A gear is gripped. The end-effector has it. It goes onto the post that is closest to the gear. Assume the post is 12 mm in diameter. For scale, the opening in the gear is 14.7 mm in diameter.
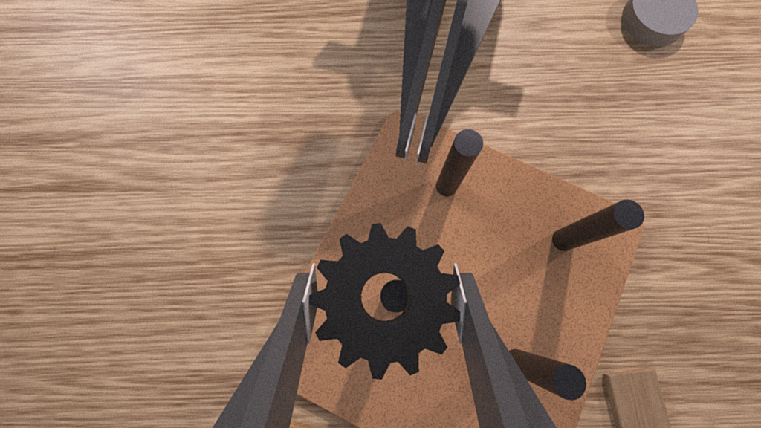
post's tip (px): (396, 295)
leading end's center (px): (384, 296)
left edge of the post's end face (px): (380, 295)
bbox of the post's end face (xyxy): [380, 279, 412, 312]
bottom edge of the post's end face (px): (396, 312)
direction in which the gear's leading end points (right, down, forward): [-0.03, 0.16, 0.99]
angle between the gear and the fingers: 36°
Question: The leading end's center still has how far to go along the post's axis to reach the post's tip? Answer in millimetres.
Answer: Can't tell exactly when looking along the axis: probably 16 to 32 mm. A look from the side would settle it.
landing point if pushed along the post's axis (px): (384, 298)
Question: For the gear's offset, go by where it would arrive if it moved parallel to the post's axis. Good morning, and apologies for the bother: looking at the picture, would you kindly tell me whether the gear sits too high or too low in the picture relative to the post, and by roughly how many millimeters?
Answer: Too low, by 1.0 mm
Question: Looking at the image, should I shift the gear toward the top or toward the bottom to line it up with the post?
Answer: Shift it toward the top of the image.
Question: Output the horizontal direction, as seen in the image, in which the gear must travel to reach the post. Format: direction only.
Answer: right
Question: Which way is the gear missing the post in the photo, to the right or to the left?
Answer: It's missing it to the left.
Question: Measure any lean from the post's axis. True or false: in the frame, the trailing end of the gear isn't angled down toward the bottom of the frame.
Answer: False
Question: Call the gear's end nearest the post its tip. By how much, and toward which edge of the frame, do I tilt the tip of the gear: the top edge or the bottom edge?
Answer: 5° toward the bottom edge
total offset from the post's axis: 4.5 mm
